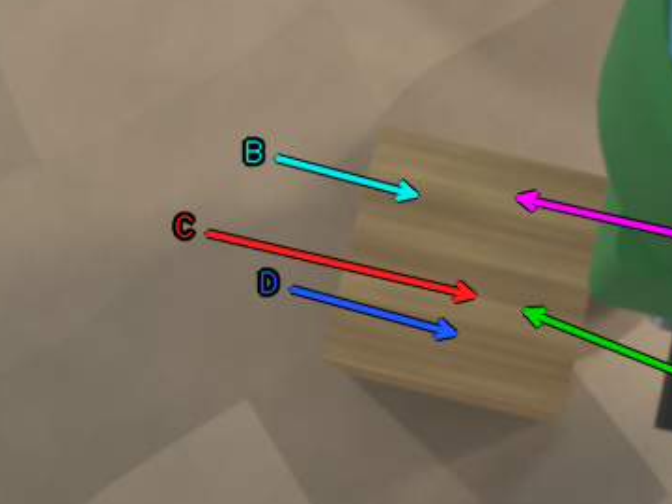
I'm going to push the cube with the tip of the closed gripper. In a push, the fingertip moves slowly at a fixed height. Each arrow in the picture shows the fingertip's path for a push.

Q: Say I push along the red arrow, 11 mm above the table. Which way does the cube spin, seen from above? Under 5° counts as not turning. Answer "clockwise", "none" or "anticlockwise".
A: none

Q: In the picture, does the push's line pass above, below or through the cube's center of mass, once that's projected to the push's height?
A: Through it

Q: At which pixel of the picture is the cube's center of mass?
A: (468, 285)
